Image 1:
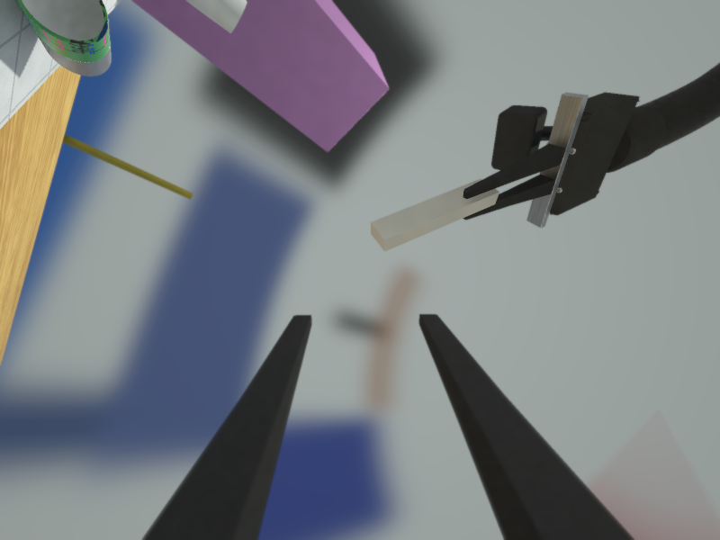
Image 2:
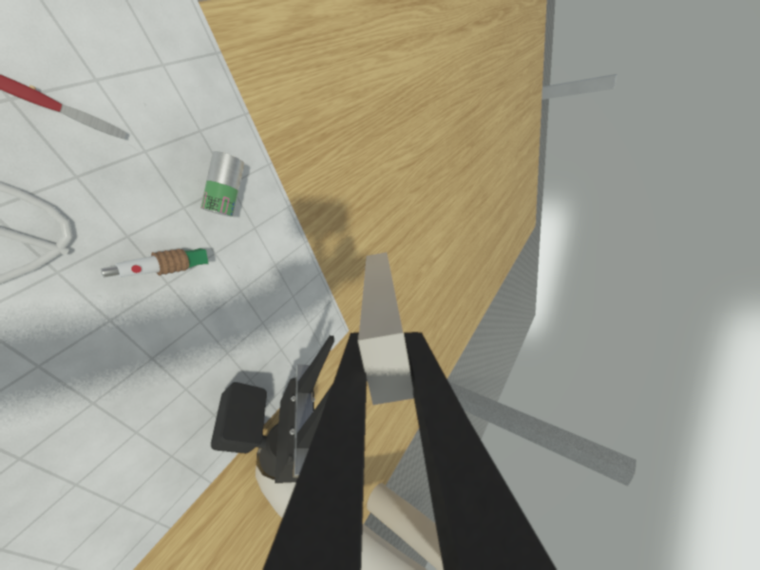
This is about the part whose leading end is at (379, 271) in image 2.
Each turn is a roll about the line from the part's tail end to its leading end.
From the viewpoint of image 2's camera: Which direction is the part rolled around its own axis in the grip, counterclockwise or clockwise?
Counterclockwise
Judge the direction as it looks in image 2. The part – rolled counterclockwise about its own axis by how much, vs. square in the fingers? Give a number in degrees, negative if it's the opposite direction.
10.3
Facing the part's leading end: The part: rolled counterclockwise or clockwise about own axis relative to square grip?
Clockwise
